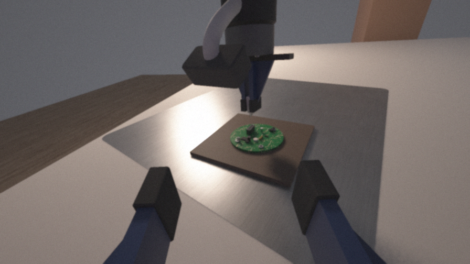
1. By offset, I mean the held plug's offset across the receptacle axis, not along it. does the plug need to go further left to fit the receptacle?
yes
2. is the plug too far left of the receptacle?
no
